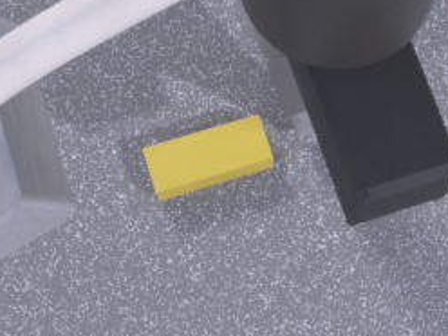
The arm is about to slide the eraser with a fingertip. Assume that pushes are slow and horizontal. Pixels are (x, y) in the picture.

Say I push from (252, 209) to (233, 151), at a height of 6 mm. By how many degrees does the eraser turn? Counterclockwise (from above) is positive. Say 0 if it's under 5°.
20
